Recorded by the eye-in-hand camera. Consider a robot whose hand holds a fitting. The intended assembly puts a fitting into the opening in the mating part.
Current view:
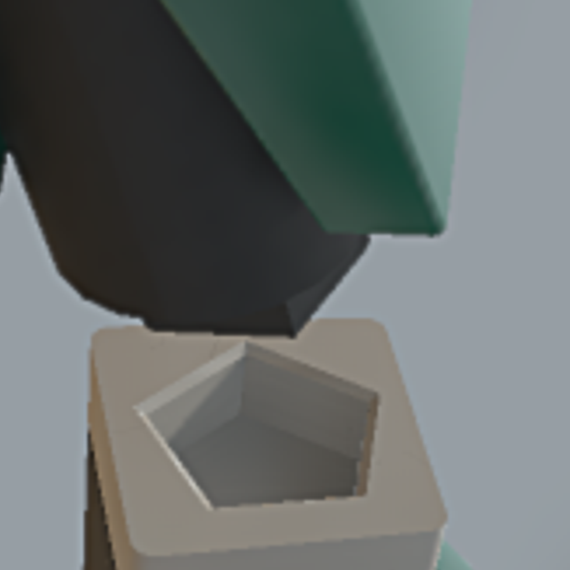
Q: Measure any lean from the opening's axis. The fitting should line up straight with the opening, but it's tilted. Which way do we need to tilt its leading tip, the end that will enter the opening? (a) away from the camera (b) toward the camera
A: b
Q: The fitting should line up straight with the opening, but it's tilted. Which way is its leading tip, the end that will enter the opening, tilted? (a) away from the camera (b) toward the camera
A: a
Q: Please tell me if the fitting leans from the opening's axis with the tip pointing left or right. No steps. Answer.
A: Right
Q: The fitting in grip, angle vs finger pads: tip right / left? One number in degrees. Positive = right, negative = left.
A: 0
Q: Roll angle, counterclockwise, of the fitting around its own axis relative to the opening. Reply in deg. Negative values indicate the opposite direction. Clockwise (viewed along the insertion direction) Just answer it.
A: -24
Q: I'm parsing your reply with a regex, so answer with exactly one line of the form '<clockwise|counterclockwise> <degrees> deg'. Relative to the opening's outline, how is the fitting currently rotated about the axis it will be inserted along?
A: clockwise 24 deg
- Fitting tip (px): (248, 269)
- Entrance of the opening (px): (268, 427)
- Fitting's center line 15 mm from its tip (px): (184, 56)
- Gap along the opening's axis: 13.4 mm
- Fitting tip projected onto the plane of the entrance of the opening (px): (231, 429)
